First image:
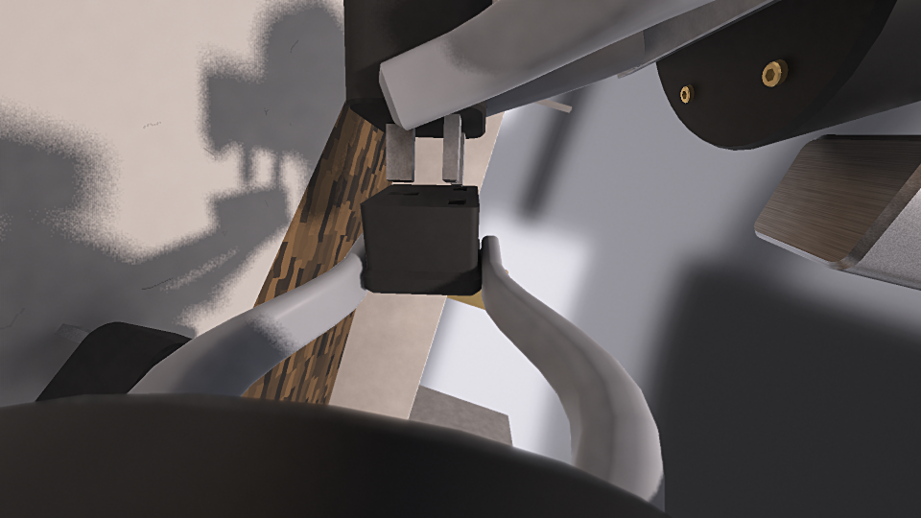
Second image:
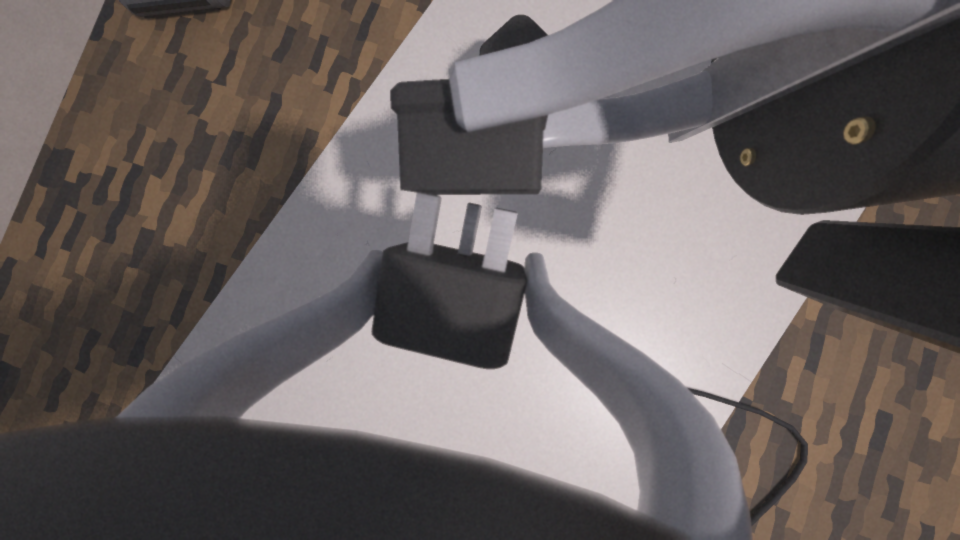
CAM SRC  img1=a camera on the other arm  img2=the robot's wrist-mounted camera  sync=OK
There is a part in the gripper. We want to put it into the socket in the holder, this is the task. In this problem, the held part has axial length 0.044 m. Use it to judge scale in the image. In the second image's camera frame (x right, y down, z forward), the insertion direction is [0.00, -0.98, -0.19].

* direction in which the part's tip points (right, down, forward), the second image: [0.20, -0.96, -0.19]

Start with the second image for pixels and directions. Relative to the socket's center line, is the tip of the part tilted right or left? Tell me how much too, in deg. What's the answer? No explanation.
right, 11.4 deg

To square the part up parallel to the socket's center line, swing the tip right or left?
left

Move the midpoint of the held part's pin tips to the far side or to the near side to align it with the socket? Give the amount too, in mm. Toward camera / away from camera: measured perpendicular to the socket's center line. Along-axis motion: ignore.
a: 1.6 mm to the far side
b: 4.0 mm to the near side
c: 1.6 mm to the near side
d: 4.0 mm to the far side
c

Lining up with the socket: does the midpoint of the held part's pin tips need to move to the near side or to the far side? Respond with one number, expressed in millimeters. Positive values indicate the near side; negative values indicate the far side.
1.6

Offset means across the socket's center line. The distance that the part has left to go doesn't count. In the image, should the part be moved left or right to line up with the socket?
Right

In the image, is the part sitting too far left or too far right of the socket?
Left
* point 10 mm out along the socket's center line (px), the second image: [476, 226]
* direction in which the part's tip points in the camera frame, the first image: [-0.04, 0.98, 0.19]
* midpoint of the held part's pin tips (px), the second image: [472, 202]
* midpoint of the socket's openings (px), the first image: [427, 193]
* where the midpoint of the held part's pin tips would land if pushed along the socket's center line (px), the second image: [472, 192]
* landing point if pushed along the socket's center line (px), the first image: [424, 192]
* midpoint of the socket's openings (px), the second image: [476, 192]
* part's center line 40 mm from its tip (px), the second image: [448, 323]
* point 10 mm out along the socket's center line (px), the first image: [426, 160]
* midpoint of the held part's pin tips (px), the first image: [424, 183]
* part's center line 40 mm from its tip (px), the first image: [427, 40]

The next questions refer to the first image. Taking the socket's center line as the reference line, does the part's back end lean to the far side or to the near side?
far side

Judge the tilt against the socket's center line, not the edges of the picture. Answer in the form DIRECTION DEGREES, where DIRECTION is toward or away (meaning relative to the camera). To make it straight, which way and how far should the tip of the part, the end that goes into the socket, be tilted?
away 11.0
